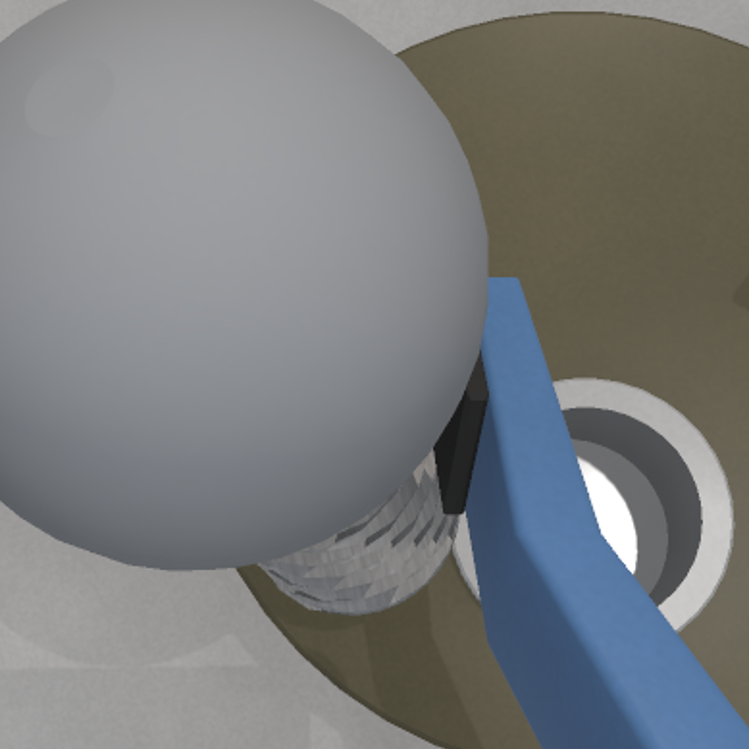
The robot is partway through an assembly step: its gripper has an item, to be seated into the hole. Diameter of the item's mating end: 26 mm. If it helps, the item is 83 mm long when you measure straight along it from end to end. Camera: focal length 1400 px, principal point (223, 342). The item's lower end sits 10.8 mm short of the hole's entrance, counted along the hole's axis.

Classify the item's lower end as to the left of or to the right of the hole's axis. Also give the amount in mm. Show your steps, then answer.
Lower end at (359, 517), hole at (589, 514)
Gap along the axis ≈ 10.8 mm
Pushed straight in, it lands at (363, 526)
Its miss has a component of 226.5 px to the left
Scale that way ≈ 7.95 px/mm
Offset = 226.5 / 7.95 = 28.5 mm
Final answer: left, 28.5 mm

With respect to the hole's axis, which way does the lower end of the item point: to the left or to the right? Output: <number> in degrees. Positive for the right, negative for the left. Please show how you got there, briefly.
Lower end at (359, 517)
50 mm back along its center line: (219, 315)
If it were straight, that would be at (331, 458)
The difference has a component of 114.3 px to the left
At about 11.09 px/mm, that's 114.3 / 11.09 = 10.3 mm
Its rear end leans asin(10.3 / 50) = 12° that way, so its lower end points to the right
Final answer: 12

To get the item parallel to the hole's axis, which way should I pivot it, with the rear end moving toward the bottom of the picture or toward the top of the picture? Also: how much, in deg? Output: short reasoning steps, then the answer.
Lower end at (359, 517)
50 mm back along its center line: (219, 315)
If it were straight, that would be at (331, 458)
The difference has a component of 153.1 px toward the top of the picture
At about 10.93 px/mm, that's 153.1 / 10.93 = 14.0 mm
Its rear end leans asin(14.0 / 50) = 16° that way, so its lower end points toward the bottom of the picture
Final answer: down, 16°

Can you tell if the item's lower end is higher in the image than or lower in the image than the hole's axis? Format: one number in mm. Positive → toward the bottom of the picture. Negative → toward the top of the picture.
1.1
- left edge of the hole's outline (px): (478, 516)
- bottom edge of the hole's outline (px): (595, 625)
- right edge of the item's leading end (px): (455, 508)
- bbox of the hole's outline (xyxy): [479, 408, 702, 624]
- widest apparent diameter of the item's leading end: 193 px
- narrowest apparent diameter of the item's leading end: 174 px
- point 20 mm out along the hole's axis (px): (608, 495)
